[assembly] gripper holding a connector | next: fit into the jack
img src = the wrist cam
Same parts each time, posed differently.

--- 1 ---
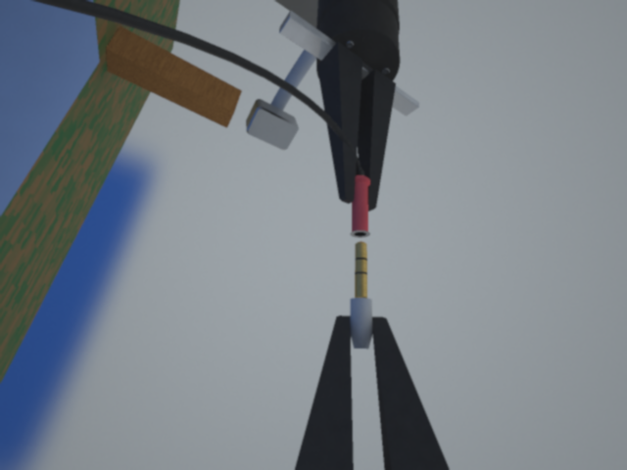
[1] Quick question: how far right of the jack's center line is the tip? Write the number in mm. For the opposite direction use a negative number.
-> 0.4
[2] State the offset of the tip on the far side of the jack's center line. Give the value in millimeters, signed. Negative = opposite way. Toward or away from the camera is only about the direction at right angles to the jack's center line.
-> -8.9
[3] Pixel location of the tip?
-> (361, 242)
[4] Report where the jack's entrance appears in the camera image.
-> (360, 234)

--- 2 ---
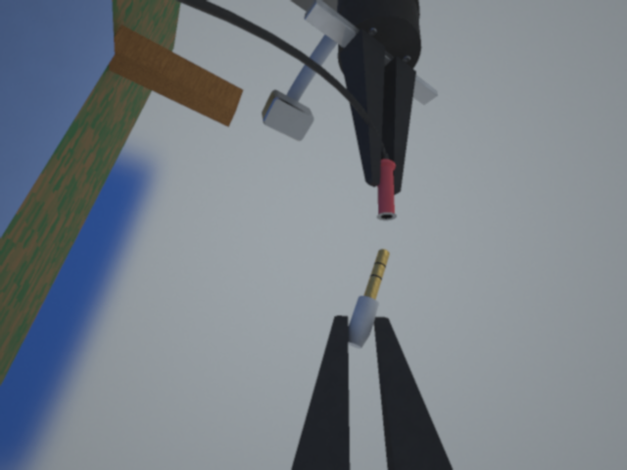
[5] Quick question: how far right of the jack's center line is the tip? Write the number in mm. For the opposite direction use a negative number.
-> -1.9
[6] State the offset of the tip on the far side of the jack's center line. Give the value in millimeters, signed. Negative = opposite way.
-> -2.7
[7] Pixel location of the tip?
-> (384, 251)
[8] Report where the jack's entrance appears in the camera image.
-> (386, 216)

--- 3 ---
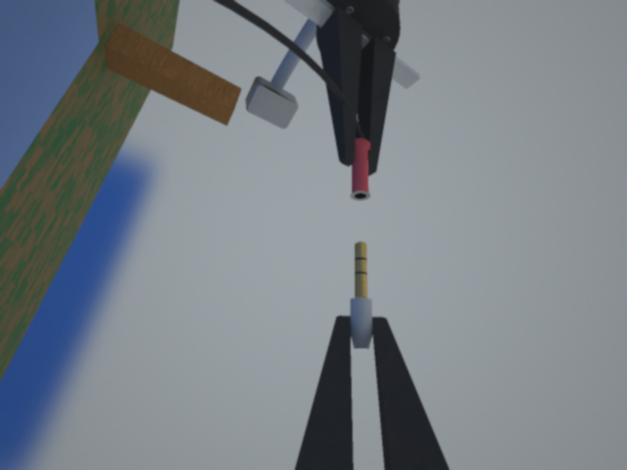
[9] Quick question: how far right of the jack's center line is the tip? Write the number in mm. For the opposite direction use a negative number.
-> 0.0
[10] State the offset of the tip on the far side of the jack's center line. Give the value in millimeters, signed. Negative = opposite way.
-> 0.0
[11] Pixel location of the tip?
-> (360, 242)
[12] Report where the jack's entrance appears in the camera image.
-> (360, 195)

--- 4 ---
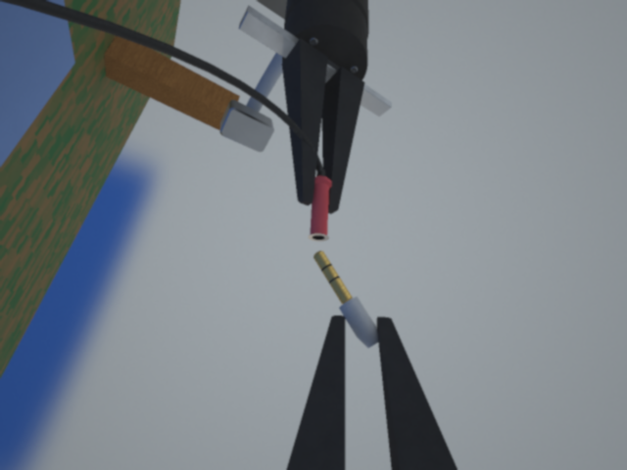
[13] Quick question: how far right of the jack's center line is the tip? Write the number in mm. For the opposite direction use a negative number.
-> -0.1
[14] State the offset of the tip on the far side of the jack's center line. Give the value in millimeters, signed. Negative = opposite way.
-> 0.1
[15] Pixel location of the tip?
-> (317, 253)
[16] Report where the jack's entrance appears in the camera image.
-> (318, 237)

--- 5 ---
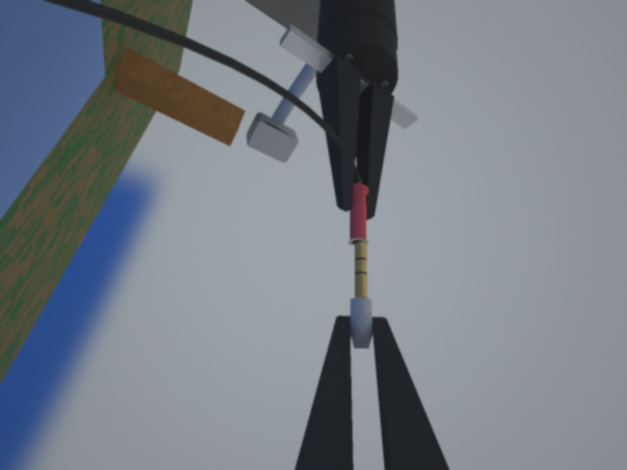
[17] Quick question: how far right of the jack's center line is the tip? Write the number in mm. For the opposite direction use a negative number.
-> 1.4
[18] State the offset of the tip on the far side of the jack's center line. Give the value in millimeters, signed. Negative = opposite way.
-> -7.3
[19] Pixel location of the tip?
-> (360, 242)
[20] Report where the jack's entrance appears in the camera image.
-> (358, 242)

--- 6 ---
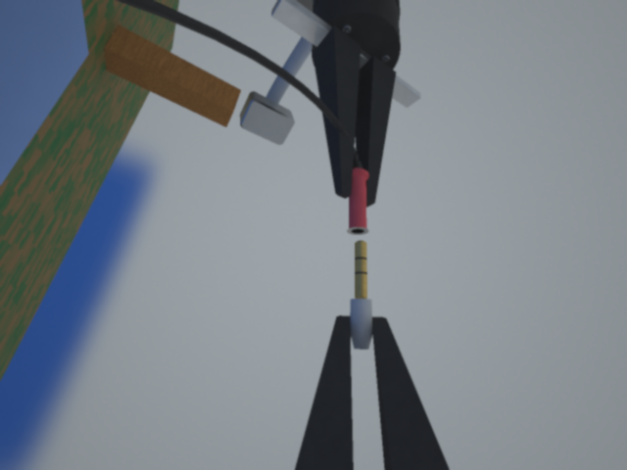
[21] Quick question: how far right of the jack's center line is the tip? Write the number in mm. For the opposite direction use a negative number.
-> 1.5
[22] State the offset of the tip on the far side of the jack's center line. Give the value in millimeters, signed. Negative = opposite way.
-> 1.4
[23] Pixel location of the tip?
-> (360, 241)
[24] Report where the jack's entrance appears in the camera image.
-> (357, 231)

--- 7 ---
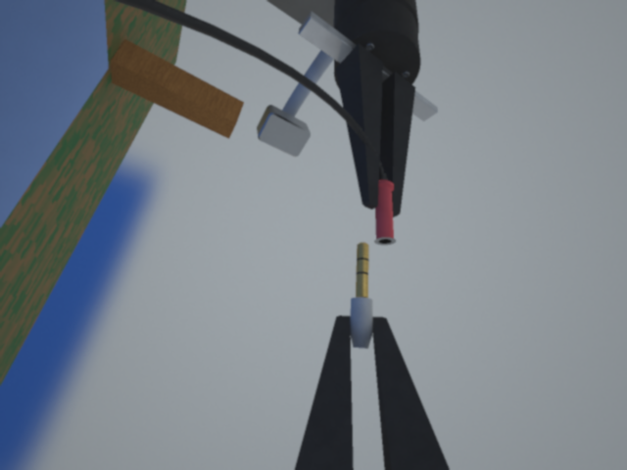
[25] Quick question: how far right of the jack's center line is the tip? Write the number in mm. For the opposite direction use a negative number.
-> -11.7
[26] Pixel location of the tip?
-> (362, 243)
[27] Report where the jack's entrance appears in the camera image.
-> (385, 241)

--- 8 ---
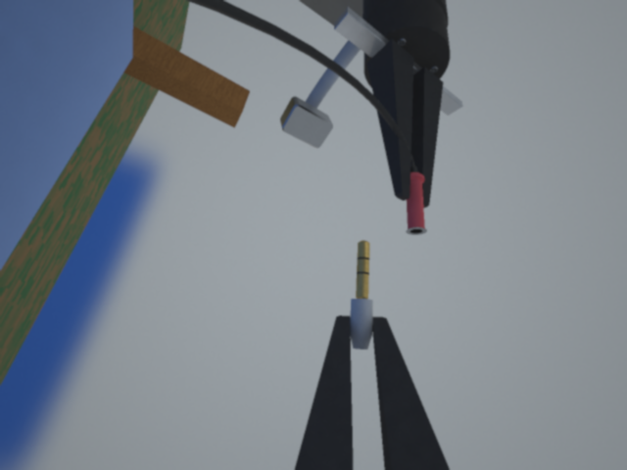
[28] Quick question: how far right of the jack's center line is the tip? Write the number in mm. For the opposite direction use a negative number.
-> -27.9
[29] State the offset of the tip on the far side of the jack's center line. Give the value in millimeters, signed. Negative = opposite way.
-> -17.1
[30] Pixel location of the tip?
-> (363, 241)
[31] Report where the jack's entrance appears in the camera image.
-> (416, 231)
